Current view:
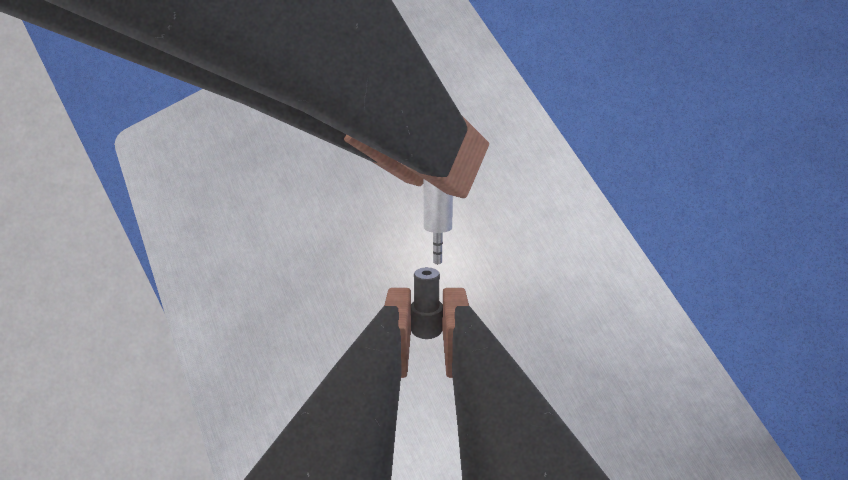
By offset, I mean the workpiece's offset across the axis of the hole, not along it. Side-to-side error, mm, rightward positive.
4.0 mm
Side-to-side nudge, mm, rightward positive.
-4.0 mm
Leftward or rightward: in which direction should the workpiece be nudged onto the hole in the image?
Leftward
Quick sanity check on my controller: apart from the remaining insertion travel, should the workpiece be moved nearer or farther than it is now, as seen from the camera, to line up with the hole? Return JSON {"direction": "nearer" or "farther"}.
{"direction": "farther"}
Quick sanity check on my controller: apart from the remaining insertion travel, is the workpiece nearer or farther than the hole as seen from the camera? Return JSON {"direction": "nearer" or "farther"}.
{"direction": "nearer"}
